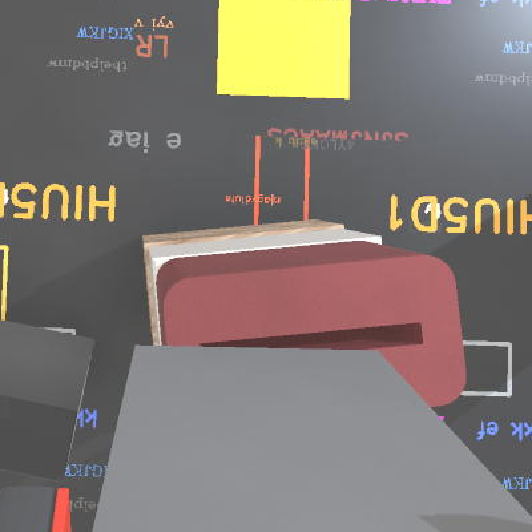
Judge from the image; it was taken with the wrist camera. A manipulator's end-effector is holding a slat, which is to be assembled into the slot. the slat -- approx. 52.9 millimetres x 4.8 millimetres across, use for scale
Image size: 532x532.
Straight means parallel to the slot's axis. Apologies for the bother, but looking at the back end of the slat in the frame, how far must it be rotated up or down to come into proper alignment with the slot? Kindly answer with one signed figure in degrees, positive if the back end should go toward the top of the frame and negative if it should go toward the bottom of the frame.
+4°
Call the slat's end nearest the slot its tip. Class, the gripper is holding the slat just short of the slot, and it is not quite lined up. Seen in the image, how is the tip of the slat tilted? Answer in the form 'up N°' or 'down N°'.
up 4°
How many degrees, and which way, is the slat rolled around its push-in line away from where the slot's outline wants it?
5° clockwise.
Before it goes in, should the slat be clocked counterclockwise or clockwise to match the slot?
counterclockwise
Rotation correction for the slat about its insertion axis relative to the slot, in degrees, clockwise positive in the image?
-5
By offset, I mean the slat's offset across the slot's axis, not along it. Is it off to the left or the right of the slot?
left
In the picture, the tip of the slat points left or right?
right
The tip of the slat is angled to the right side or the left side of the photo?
It is angled to the right side.
